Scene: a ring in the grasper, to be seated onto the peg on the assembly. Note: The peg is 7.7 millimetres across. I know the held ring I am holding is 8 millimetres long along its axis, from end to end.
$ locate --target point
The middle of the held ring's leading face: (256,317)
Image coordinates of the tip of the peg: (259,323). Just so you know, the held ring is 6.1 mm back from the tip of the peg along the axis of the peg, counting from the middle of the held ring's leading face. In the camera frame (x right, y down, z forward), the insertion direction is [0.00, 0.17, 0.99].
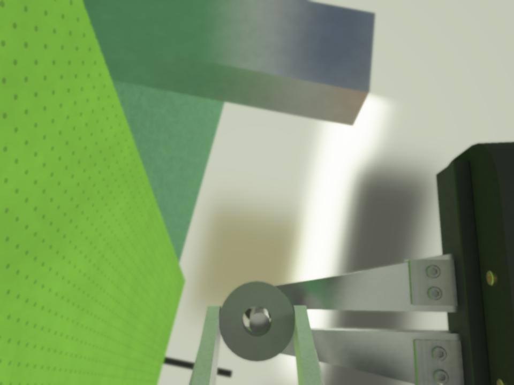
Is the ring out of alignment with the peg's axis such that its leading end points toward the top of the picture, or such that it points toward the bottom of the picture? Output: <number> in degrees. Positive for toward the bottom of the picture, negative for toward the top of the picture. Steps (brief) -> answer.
Leading end at (256,317)
10 mm back along its center line: (256,322)
If it were straight, that would be at (256,322)
The difference has a component of 0.0 px toward the bottom of the picture
At about 3.17 px/mm, that's 0.0 / 3.17 = 0.0 mm
Its rear end leans asin(0.0 / 10) = 0° that way
Answer: 0

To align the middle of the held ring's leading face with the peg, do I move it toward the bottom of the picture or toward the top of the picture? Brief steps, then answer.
Leading end at (256,317), peg at (259,323)
Gap along the axis ≈ 6.1 mm
Pushed straight on, it lands at (256,315)
Its miss has a component of 8.1 px toward the top of the picture
Scale that way ≈ 2.83 px/mm
Offset = 8.1 / 2.83 = 2.9 mm
Answer: Down
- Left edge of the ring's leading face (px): (221,317)
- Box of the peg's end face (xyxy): [249, 312, 270, 334]
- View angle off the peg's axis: 8°
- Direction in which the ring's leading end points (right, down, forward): [0.00, 0.17, 0.99]
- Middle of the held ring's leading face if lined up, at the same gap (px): (259,326)
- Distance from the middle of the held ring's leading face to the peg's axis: 3.0 mm
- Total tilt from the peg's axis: 0°
